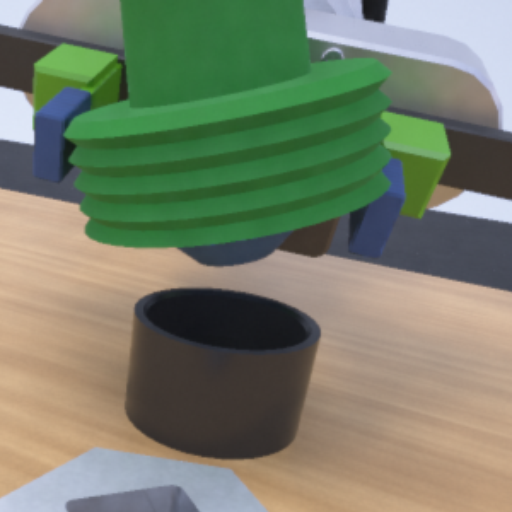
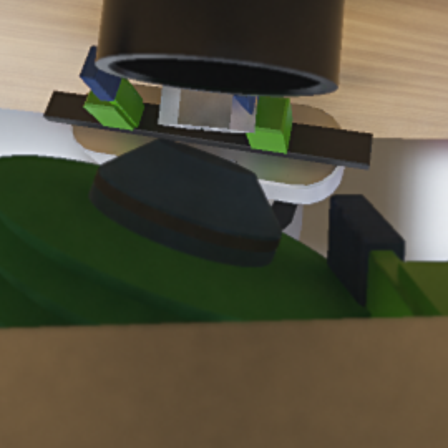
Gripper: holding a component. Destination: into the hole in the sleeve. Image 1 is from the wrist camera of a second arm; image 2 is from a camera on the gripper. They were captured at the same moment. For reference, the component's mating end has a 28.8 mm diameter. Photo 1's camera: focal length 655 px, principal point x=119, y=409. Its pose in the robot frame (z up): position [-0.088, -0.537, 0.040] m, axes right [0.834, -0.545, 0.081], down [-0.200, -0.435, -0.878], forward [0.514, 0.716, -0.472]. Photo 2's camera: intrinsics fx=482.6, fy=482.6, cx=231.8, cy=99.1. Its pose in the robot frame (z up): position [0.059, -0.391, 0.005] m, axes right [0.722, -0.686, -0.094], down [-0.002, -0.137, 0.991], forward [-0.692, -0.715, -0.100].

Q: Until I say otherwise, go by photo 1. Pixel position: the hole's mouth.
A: x=226, y=316

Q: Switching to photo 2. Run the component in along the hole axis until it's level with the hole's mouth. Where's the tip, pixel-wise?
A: x=214, y=76

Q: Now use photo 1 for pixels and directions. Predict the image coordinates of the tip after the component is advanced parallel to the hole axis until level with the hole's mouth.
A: x=225, y=310

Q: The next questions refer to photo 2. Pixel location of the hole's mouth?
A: x=217, y=80

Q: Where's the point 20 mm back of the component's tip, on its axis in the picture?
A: x=160, y=282

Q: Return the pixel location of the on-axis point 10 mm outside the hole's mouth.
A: x=211, y=142

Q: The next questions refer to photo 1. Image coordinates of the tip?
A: x=235, y=253

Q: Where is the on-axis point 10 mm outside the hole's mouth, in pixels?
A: x=234, y=269

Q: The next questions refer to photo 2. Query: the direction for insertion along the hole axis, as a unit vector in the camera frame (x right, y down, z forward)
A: [0.09, -0.99, 0.10]

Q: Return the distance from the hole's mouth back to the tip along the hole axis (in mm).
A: 12 mm

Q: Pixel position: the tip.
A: x=207, y=156

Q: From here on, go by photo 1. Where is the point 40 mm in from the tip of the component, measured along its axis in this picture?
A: x=211, y=28

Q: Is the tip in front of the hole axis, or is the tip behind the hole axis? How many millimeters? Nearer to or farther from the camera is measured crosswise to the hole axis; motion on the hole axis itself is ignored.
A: Behind, 4 mm

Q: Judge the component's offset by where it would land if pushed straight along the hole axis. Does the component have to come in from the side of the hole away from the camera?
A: Yes

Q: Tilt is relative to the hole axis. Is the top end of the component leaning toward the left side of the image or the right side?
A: Left side

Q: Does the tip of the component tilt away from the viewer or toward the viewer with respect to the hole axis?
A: Away
